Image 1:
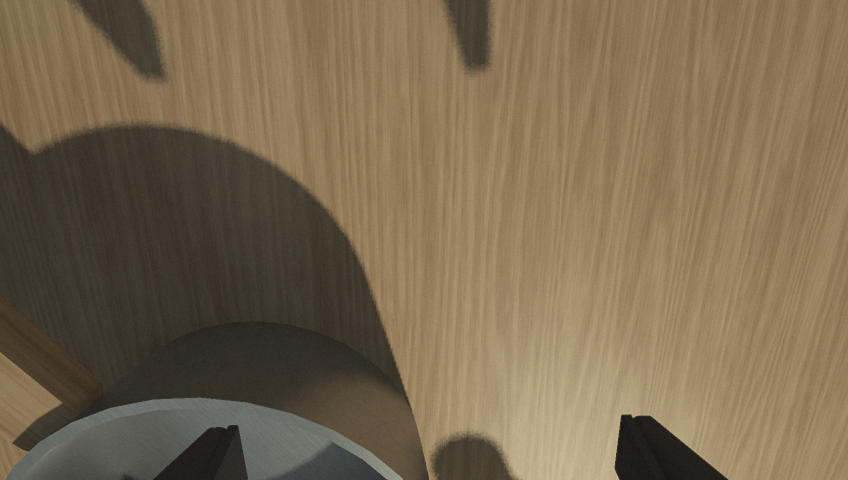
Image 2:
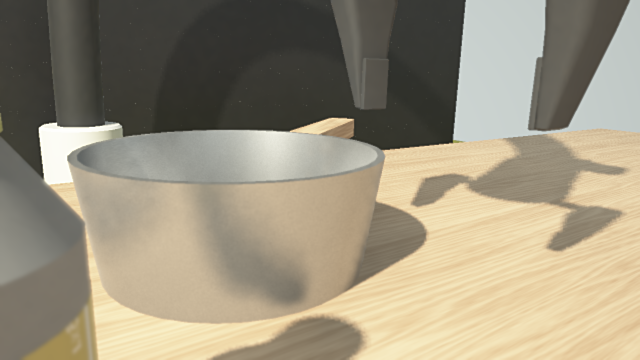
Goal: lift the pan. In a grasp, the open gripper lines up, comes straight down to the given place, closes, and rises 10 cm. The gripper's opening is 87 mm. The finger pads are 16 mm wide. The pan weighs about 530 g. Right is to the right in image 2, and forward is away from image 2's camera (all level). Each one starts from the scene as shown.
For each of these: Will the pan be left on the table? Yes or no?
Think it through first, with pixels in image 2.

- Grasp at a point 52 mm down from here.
Open fingertips: [370, 207] and [521, 261]
Their height above the table: 21 mm
Way in: a finger hits the pan at [369, 146].
Answer: Yes

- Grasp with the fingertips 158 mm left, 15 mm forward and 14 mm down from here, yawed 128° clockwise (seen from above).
Open fingertips: [9, 133] and [191, 138]
Their height above the table: 59 mm
Way in: clear.
Between the pads: nothing. They close 4 mm short of it.
Answer: Yes
